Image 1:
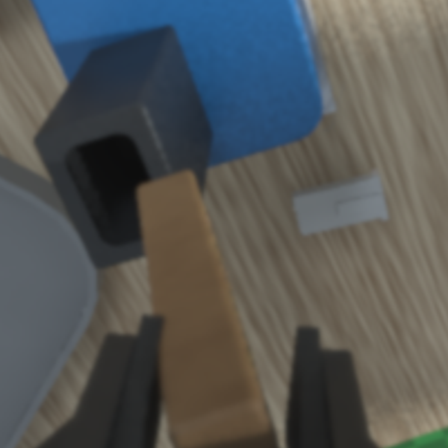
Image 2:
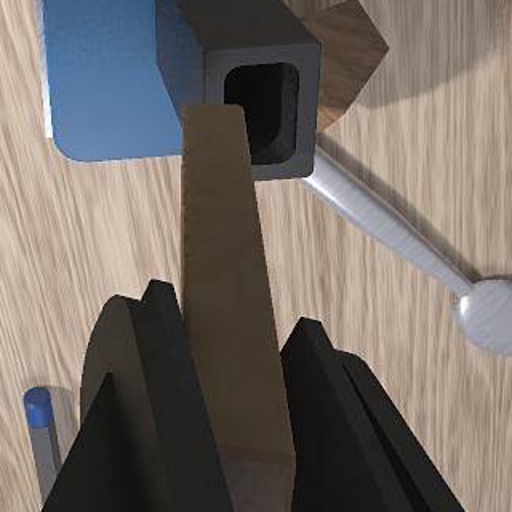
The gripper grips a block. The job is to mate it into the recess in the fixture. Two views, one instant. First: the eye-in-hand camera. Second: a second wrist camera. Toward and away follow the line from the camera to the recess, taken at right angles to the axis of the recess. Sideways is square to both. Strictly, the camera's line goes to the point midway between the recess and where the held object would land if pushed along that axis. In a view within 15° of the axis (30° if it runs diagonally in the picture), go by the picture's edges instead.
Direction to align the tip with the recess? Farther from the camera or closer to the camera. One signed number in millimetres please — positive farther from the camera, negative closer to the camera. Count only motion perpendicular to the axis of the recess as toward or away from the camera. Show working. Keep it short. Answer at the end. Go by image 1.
Image 1: tip at (179, 221), recess at (117, 191)
Image 2: tip at (211, 147), recess at (260, 116)
Let g be the gap along the axis, d the offset away from image 1's camera, and s the offset to the right in image 1
s ≈ 9.9 mm
In image 1 it looks 0.9 mm out along the axis: 0.44 g + 0.89 d - 0.07 s = 0.9
In image 2 it looks 0.5 mm out along the axis: 0.53 g - 0.37 d - 0.76 s = 0.5
Solving: g = 12.2 mm, d = -4.2 mm
Answer: +4.2
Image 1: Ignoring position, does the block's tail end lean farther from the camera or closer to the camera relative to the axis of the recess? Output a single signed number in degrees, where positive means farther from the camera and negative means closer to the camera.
-6
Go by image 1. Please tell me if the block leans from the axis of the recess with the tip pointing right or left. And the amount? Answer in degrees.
9 degrees left
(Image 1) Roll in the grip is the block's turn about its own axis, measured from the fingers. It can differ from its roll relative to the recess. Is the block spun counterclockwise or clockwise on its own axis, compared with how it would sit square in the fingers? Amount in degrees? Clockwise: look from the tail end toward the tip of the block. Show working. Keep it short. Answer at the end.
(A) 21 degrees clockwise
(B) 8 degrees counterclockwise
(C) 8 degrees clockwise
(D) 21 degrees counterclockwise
Across its tip, its midline runs from (156, 229) to (202, 214)
Square in the fingers, that would run from (155, 221) to (203, 222)
So it's rolled about 21° counterclockwise
Answer: D
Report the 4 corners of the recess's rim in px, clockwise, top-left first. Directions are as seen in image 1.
(58, 150), (129, 128), (173, 230), (105, 250)
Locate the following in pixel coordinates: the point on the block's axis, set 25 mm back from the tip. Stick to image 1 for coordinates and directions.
(198, 305)
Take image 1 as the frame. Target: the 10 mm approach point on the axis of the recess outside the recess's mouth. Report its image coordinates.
(106, 220)
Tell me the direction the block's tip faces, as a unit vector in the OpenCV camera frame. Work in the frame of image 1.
[-0.18, -0.46, 0.87]
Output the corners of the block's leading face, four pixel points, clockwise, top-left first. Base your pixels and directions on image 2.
(187, 104), (238, 106), (233, 188), (184, 185)
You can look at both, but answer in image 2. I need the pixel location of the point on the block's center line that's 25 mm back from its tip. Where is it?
(218, 261)
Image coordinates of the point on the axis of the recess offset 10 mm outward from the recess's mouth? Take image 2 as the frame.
(280, 148)
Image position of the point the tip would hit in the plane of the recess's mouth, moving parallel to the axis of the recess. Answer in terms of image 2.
(193, 107)
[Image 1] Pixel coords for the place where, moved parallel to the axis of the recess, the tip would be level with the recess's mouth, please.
(186, 186)
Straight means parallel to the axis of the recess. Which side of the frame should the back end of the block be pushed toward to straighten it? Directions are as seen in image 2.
Right
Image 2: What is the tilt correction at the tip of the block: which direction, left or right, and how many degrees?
Left, 10°
